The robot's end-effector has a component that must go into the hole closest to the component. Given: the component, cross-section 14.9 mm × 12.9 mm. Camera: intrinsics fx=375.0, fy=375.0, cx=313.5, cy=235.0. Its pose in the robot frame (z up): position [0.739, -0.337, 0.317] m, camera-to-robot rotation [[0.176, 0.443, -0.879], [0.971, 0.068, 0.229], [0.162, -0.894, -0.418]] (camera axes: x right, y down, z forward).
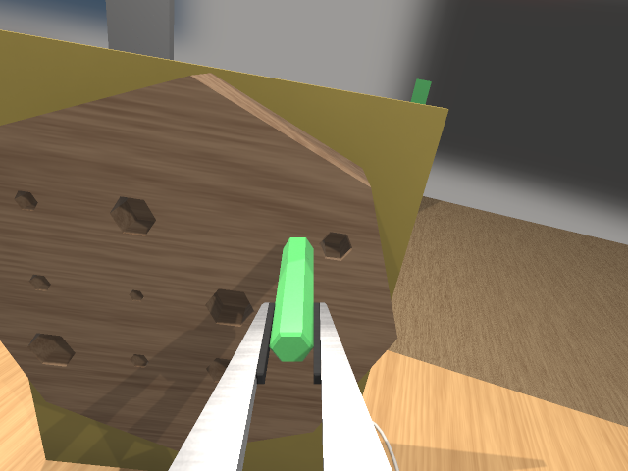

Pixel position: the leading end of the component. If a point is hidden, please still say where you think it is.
[298, 247]

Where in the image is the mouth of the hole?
[335, 246]

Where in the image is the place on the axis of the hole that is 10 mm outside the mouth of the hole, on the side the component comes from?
[336, 255]

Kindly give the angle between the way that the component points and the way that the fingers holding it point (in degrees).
3

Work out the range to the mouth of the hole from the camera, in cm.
19.4 cm

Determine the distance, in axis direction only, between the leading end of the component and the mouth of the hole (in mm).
8.2

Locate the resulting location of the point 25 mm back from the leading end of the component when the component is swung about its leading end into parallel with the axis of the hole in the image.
[296, 274]

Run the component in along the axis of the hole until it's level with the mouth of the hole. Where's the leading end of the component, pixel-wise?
[299, 240]

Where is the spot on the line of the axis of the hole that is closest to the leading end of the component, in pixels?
[336, 254]

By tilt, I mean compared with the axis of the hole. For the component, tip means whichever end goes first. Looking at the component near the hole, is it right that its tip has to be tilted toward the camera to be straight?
No

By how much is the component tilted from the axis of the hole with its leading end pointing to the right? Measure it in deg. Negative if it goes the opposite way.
0

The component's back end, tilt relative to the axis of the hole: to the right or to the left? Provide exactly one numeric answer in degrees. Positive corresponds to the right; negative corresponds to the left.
0

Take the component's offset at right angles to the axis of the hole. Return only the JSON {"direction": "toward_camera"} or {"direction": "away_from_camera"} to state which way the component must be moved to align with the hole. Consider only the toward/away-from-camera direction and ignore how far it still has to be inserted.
{"direction": "away_from_camera"}

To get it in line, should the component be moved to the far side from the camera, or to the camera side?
To the far side from the camera, 3.8 mm.

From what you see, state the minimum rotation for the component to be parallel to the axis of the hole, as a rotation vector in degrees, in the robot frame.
[0, -2, -1]

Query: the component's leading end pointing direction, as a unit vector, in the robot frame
[-0.98, 0.17, 0.04]

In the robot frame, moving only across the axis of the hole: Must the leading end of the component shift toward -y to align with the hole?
no

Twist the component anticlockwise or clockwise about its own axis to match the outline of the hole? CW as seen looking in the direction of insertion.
clockwise

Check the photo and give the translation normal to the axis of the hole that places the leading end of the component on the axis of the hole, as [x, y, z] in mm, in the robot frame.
[3.5, 18.9, -0.3]
